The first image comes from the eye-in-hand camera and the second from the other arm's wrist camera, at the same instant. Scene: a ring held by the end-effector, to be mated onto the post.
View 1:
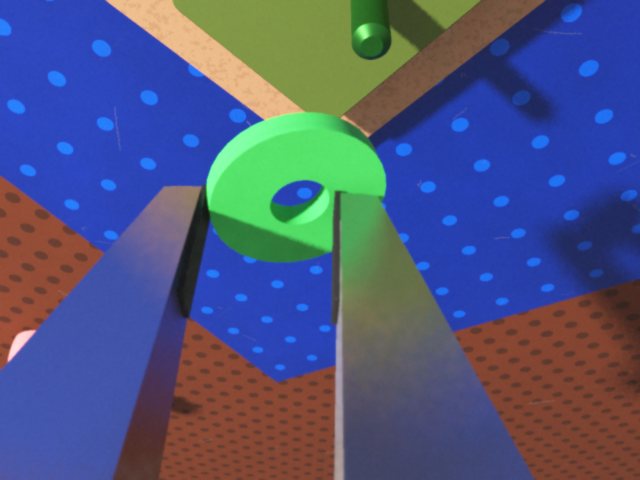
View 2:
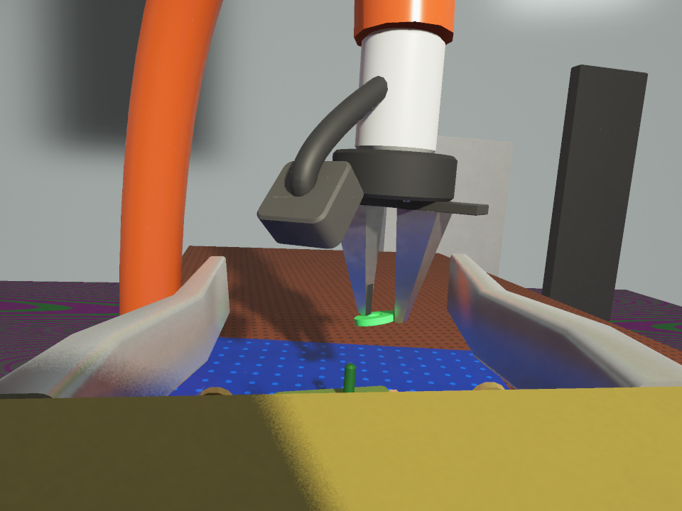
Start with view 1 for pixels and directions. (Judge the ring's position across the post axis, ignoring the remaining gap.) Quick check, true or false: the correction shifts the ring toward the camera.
True

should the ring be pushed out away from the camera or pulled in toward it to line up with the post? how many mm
pulled in toward the camera, 6.9 mm

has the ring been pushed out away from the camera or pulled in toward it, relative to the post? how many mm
pushed out away from the camera, 6.9 mm

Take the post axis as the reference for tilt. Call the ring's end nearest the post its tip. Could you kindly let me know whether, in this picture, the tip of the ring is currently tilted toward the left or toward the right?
The tip is tilted toward the left.

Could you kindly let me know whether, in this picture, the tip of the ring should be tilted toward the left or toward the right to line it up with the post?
The tip should be tilted toward the right.

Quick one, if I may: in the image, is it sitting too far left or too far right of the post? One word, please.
left
